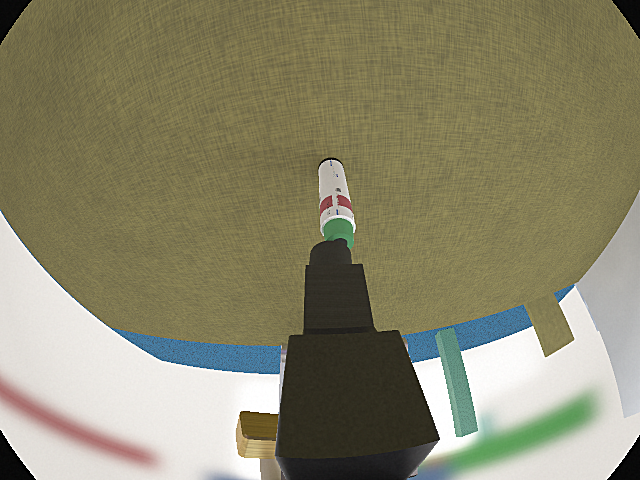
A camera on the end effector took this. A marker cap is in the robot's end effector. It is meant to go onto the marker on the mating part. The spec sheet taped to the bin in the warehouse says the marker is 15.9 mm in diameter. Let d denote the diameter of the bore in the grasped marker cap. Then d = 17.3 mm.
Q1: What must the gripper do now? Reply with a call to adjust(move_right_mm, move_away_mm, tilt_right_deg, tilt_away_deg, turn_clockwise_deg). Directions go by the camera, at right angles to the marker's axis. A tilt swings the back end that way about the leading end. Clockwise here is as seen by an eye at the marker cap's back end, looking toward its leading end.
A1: adjust(4.9, 0.8, 3, 6, 0)

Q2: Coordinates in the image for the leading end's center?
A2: [330, 255]

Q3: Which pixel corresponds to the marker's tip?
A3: [340, 254]

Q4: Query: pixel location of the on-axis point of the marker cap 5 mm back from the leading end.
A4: [330, 263]

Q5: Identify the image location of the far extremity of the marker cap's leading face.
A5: [332, 269]

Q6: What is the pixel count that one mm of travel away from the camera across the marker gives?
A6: 1.4

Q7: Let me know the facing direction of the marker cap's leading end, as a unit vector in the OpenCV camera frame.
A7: [0.03, -0.63, 0.78]

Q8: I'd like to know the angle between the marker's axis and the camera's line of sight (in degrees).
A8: 48.9 degrees

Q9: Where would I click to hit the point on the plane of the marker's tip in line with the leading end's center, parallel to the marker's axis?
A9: [330, 253]
